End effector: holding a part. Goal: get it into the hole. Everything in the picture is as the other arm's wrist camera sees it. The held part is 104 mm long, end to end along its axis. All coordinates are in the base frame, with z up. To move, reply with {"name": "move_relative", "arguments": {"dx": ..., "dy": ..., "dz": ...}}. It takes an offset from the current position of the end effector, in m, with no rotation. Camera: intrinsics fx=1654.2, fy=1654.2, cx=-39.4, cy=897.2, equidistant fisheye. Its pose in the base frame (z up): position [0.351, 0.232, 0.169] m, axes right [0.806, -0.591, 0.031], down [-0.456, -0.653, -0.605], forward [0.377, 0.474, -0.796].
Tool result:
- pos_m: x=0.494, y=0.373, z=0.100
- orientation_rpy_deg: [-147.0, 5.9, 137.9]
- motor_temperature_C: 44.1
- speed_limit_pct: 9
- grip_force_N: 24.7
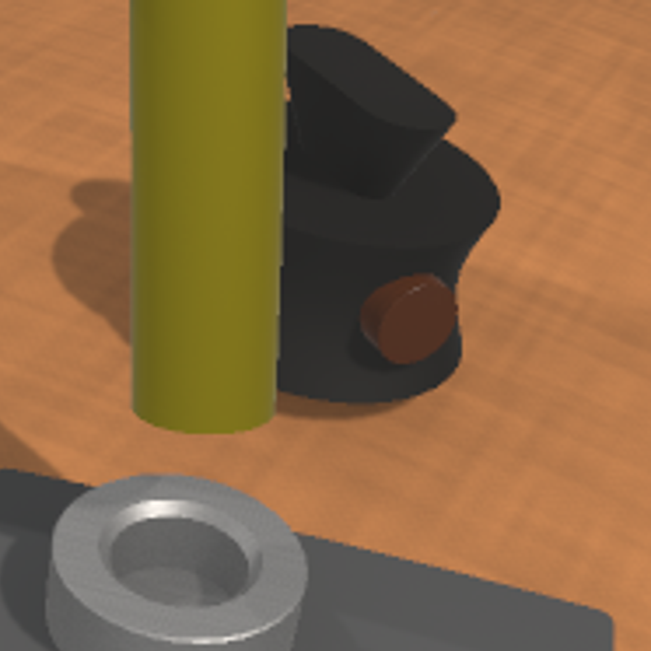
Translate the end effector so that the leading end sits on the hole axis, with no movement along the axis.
{"name": "move_relative", "arguments": {"dx": -0.004, "dy": -0.003, "dz": 0.000}}
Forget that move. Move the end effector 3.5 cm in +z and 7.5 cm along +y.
{"name": "move_relative", "arguments": {"dx": 0.000, "dy": 0.075, "dz": 0.035}}
